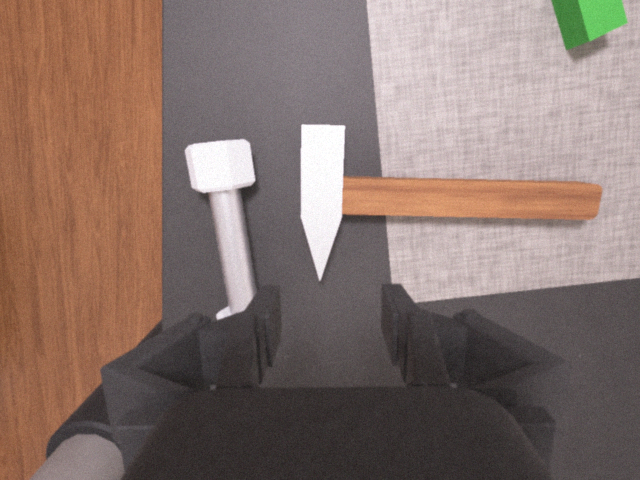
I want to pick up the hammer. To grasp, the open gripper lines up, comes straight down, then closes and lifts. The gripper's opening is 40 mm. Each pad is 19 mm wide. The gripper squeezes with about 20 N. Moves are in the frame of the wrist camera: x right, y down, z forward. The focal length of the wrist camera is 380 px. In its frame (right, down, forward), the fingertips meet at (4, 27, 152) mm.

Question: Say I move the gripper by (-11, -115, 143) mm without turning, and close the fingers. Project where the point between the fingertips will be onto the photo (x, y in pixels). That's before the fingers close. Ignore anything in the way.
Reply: (311, 126)

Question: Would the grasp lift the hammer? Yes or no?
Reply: No
